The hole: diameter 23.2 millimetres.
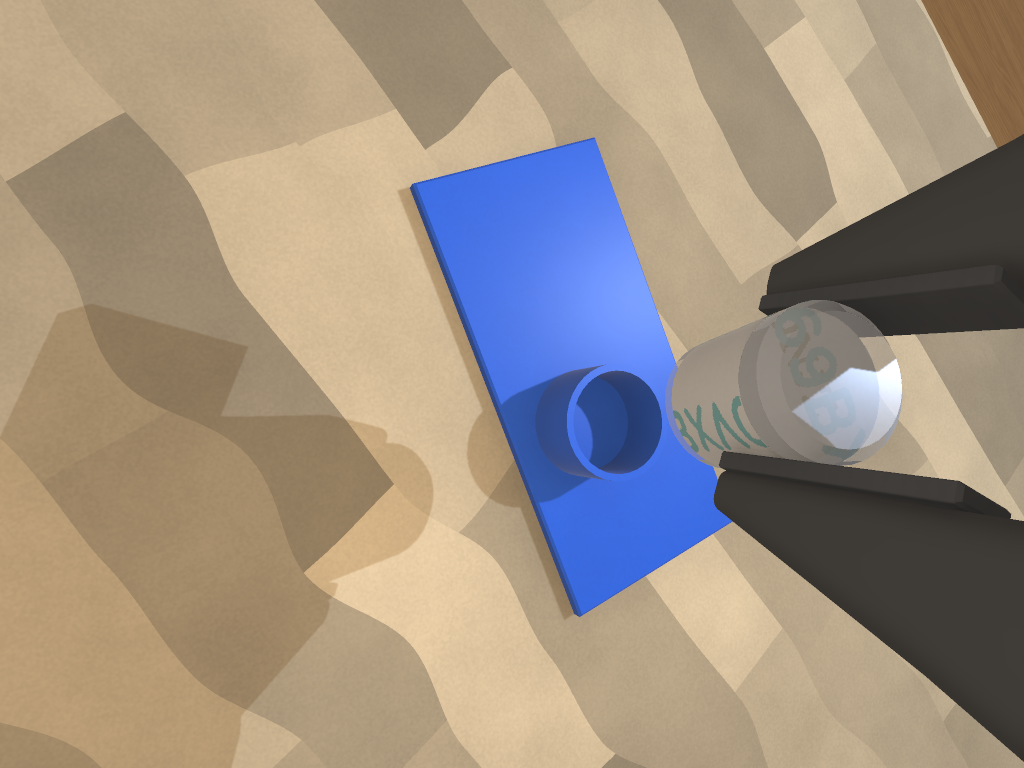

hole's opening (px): [619, 422]
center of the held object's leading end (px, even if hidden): [718, 405]
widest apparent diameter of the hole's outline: 103 px
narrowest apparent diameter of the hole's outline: 88 px
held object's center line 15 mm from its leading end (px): [771, 393]
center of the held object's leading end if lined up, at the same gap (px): [725, 420]
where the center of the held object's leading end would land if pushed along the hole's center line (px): [613, 410]

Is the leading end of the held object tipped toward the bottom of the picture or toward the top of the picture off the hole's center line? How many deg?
down, 4.9°

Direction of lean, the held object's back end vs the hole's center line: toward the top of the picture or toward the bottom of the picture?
up

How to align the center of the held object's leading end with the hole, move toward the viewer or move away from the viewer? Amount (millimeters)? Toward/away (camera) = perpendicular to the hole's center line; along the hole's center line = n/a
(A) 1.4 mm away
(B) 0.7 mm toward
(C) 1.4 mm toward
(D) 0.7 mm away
A

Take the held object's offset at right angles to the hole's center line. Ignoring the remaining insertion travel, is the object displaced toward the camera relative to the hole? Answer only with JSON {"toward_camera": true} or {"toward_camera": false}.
{"toward_camera": true}

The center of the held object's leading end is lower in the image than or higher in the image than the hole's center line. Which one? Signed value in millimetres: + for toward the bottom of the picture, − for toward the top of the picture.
-2.7

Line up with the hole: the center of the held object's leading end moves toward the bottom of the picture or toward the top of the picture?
down

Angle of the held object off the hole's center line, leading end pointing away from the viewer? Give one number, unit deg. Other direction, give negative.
9.9

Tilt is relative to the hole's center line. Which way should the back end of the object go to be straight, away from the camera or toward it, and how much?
Away from the camera, 9.9 degrees.
